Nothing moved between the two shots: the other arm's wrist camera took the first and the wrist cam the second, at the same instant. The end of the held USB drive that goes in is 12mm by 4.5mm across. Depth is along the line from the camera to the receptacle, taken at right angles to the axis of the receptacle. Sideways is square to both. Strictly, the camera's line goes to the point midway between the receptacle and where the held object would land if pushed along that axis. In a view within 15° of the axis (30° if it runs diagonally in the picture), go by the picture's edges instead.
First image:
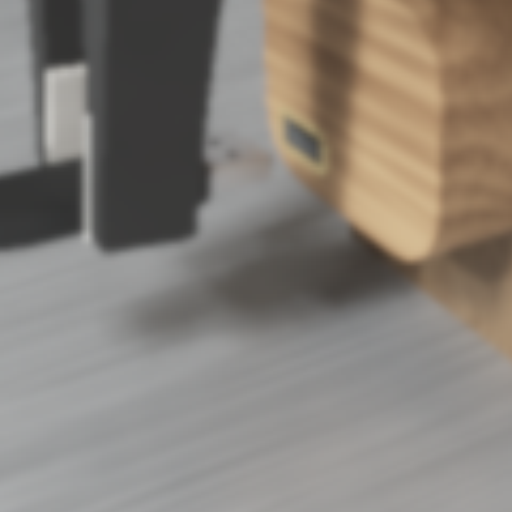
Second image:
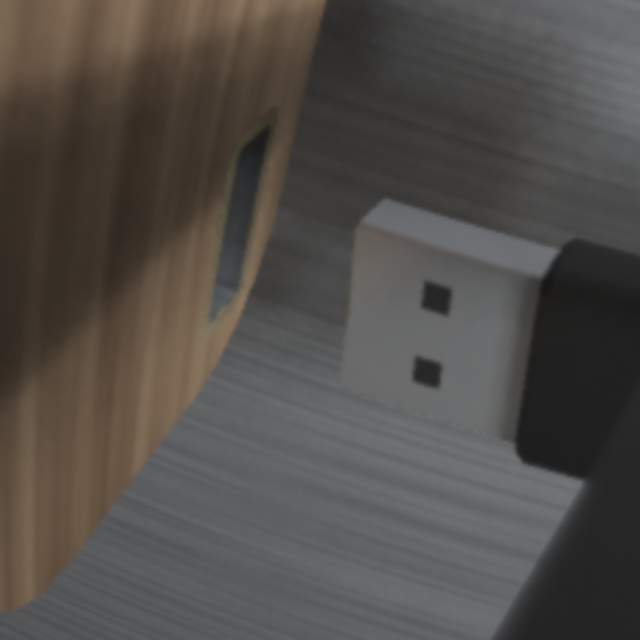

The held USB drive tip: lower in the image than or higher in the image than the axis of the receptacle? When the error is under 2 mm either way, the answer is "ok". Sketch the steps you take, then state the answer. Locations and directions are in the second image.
Tip at [359, 293], receptacle at [237, 224]
Gap along the axis ≈ 8.4 mm
Pushed straight in, it lands at [240, 244]
Its miss has a component of 17.6 px toward the bottom of the picture
Scale that way ≈ 15.69 px/mm
Offset = 17.6 / 15.69 = 1.1 mm
So: ok
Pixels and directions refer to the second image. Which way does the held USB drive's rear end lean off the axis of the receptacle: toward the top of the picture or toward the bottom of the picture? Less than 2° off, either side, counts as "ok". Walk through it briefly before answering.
Tip at [359, 293]
10 mm back along its center line: [509, 340]
If it were straight, that would be at [509, 348]
The difference has a component of 8.2 px toward the top of the picture
At about 15.85 px/mm, that's 8.2 / 15.85 = 0.5 mm
Its rear end leans asin(0.5 / 10) = 3° that way, so its tip points toward the bottom of the picture
So: Up
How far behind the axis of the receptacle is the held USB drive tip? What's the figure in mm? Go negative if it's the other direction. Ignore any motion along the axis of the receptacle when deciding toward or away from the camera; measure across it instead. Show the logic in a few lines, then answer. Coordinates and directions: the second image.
The second image: tip at [359, 293], receptacle at [237, 224]
The first image: tip at [251, 154], receptacle at [302, 140]
Let g be the gap along the axis, d the offset away from the second image's camera, and s the offset downward in the second image
s ≈ 1.1 mm
In the second image it looks 8.7 mm out along the axis: 0.96 g + 0.27 d = 8.7
In the first image it looks 0.1 mm across the axis (down is positive): 0.51 d - 0.86 s = 0.1
Solving: g = 8.5 mm, d = 2.1 mm
So: +2.1
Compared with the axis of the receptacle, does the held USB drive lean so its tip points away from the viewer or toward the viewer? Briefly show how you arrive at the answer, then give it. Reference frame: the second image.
If it were straight, the held USB drive would be seen about 81° from end-on
It's seen about 73° from end-on
Its rear end leans 81 - 73 = 8° toward the viewer, so its tip points away from the viewer
So: Away
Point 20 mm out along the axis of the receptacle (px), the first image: [192, 168]
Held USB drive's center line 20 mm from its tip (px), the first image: [146, 178]
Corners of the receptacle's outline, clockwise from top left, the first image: [282, 112], [321, 139], [322, 168], [283, 141]
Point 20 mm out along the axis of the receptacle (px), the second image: [538, 340]
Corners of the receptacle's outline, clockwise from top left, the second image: [238, 149], [271, 120], [238, 290], [206, 327]
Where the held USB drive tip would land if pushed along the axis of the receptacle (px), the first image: [296, 142]
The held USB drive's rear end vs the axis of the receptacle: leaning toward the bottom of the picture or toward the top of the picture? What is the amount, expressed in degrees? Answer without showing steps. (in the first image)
1° up
